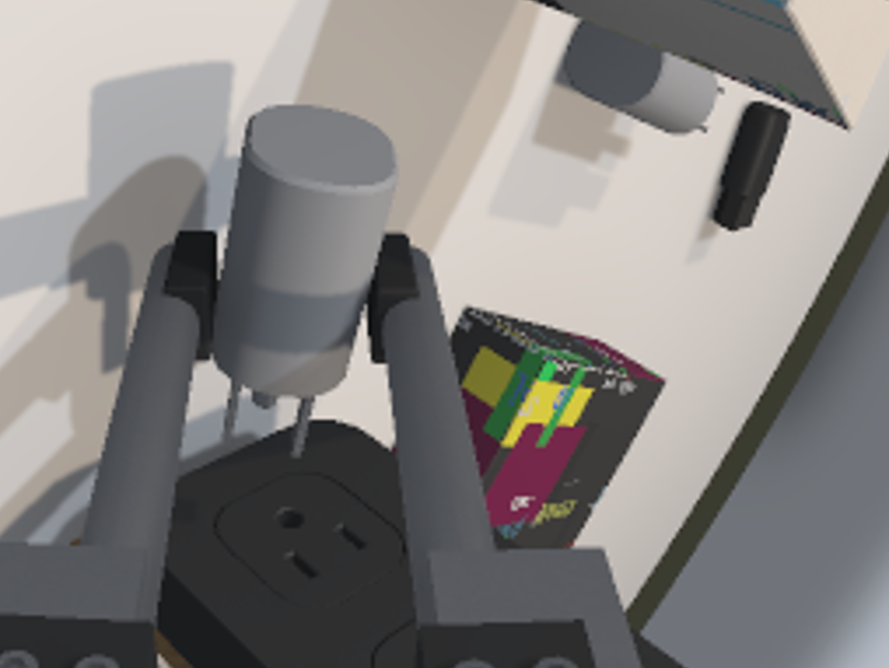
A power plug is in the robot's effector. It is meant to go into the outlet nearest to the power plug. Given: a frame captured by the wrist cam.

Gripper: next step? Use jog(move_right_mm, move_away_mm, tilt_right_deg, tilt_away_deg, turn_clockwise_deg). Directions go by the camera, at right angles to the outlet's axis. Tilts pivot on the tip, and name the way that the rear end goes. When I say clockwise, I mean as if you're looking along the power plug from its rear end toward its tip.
jog(11.3, -6.1, -5, 2, -41)
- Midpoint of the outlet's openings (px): (309, 535)
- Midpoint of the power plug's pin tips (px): (262, 422)
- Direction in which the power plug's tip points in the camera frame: [-0.19, 0.81, 0.55]
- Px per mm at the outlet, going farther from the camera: 3.6
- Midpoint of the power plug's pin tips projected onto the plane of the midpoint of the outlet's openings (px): (254, 507)
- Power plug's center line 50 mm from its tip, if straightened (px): (286, 176)
